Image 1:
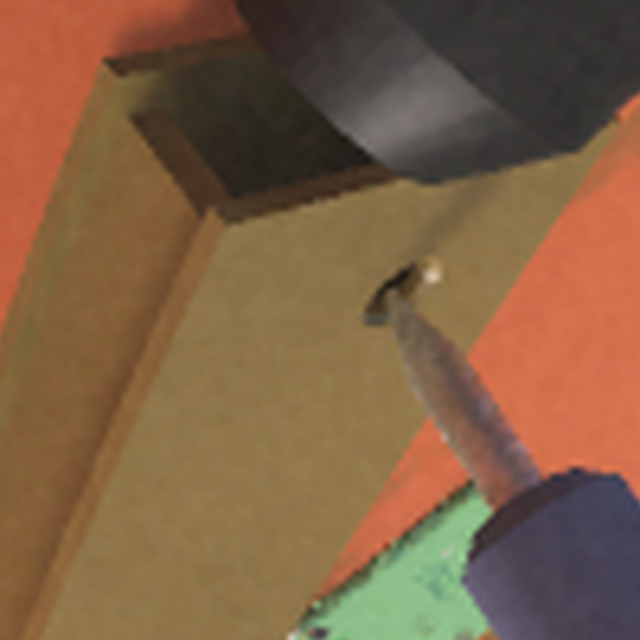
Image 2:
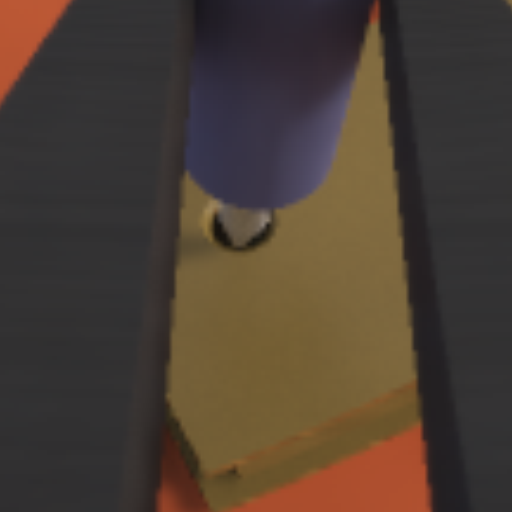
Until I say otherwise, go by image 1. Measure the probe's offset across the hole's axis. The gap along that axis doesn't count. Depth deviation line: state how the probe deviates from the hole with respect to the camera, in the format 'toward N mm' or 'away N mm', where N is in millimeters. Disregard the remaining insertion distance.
toward 3 mm
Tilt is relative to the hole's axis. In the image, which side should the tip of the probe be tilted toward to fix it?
Left
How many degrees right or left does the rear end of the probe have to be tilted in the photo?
6.0° right.
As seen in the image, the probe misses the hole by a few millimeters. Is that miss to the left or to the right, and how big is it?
To the left, 1 mm
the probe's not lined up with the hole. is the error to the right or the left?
to the left
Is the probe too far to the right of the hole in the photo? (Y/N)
N
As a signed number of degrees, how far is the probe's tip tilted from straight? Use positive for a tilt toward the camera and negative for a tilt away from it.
+1.6°
